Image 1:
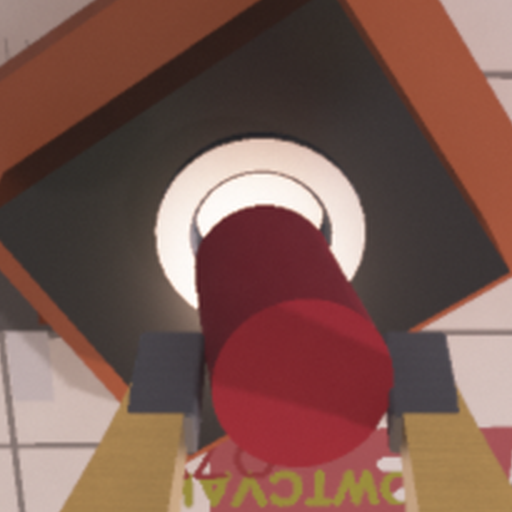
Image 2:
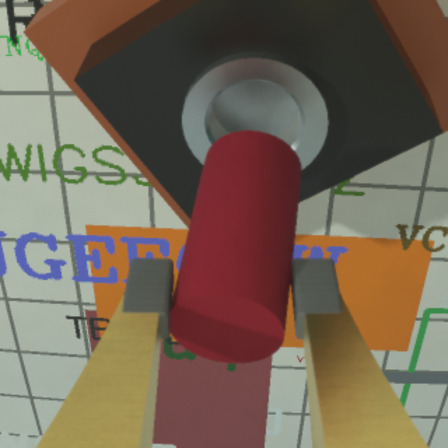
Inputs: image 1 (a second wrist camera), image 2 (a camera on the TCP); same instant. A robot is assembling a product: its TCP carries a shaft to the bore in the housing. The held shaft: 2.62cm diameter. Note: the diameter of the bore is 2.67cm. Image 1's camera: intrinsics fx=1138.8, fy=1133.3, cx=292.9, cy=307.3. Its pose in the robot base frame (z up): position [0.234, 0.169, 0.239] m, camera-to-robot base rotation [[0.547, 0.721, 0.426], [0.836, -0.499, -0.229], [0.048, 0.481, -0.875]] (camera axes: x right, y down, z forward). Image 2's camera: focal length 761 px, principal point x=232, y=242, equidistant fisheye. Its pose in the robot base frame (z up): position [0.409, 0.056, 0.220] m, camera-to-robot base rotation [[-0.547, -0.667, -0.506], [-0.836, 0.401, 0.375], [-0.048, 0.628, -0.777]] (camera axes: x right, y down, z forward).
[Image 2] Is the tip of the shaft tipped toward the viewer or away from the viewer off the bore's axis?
toward
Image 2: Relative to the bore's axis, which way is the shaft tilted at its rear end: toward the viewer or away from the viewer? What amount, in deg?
away, 9 degrees
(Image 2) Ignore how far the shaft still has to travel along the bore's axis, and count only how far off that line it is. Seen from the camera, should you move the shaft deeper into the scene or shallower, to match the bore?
Shallower
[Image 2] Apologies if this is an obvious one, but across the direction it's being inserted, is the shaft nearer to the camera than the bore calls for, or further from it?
further
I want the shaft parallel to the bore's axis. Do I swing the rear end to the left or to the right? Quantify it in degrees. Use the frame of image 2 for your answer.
right, 5 degrees
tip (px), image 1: x=263, y=271
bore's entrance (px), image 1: x=261, y=237
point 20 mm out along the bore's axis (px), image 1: x=263, y=282
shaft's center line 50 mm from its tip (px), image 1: x=300, y=375
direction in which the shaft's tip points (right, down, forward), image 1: [-0.13, -0.33, 0.93]
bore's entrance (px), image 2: x=255, y=124
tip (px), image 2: x=253, y=168
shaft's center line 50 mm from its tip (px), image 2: x=228, y=317
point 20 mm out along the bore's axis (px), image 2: x=253, y=161
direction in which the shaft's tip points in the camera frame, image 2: [0.13, -0.74, 0.66]
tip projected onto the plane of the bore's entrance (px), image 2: x=254, y=130
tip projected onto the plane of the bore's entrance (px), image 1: x=260, y=227
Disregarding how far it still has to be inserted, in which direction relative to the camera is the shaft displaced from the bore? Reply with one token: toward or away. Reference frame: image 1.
toward
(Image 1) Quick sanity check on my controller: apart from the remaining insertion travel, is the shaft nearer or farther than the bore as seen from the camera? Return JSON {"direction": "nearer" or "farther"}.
{"direction": "nearer"}
